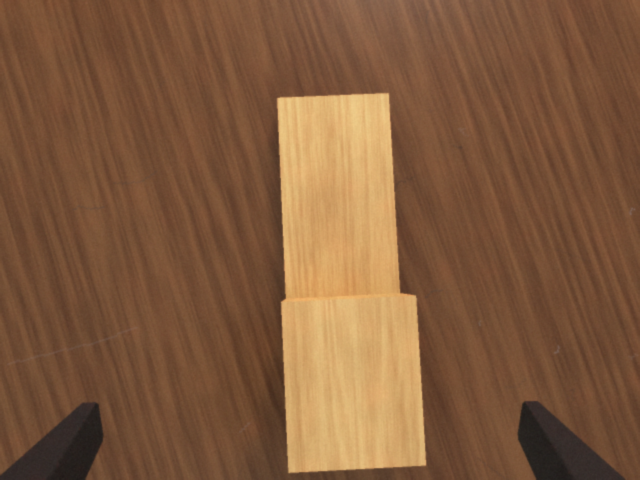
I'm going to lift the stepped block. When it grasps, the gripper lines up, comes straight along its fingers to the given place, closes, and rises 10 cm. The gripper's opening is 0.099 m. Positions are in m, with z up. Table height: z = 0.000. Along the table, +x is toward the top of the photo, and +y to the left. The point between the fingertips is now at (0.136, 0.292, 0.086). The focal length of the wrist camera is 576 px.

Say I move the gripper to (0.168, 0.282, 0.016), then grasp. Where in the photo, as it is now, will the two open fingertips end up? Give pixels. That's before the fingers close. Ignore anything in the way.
(203, 282) and (476, 282)

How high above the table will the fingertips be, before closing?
0.016 m

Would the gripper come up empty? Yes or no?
No

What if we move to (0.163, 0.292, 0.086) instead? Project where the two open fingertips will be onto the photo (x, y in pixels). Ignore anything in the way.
(104, 304) and (517, 304)

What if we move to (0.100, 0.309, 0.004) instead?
(135, 464) and (400, 463)
